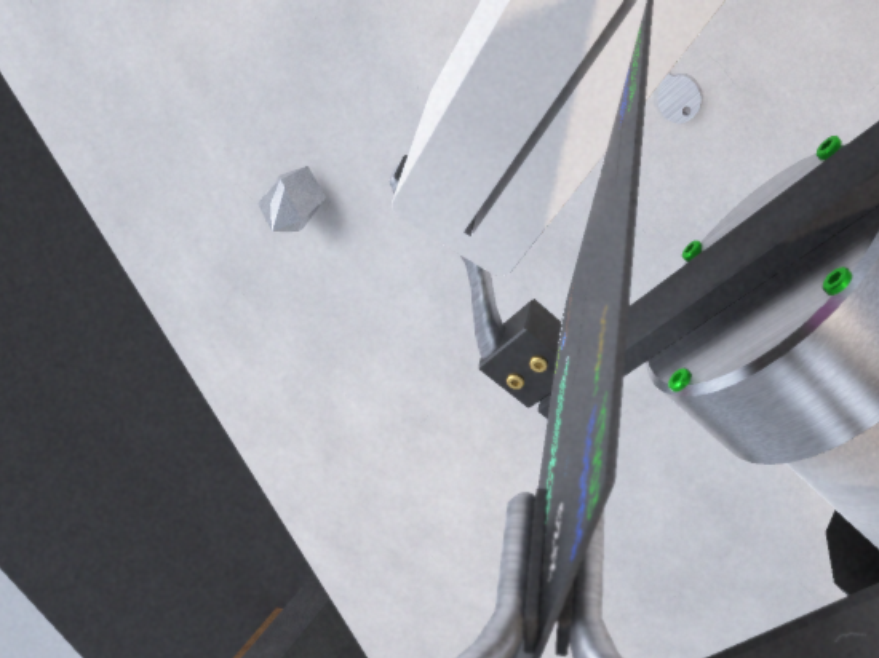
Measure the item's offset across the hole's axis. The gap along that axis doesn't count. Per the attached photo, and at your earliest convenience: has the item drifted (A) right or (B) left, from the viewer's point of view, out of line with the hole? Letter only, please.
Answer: A
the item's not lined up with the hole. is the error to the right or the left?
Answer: to the right
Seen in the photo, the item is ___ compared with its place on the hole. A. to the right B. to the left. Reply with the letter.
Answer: A
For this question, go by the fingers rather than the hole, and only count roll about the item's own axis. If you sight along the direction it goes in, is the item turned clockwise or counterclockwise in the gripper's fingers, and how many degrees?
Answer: Clockwise, 9.4 degrees
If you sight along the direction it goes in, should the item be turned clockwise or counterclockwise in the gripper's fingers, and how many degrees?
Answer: Counterclockwise, 9.4 degrees
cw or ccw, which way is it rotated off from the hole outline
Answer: ccw
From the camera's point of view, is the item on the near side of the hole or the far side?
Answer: The far side.
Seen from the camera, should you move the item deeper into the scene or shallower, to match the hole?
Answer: Shallower
